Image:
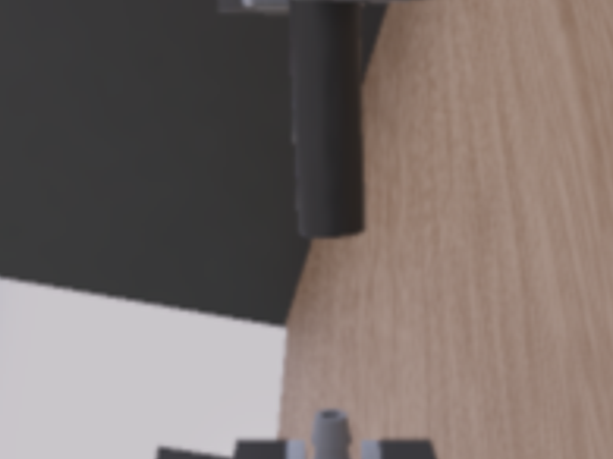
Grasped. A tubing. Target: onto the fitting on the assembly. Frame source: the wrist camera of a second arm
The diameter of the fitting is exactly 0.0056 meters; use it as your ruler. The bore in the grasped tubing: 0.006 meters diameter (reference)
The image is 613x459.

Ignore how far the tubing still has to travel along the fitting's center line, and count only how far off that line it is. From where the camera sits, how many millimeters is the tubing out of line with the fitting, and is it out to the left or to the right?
0.9 mm, to the right
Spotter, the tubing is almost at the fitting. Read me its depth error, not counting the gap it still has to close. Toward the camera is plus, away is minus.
-2.9 mm
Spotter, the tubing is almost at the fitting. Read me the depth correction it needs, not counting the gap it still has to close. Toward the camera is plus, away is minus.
+2.9 mm
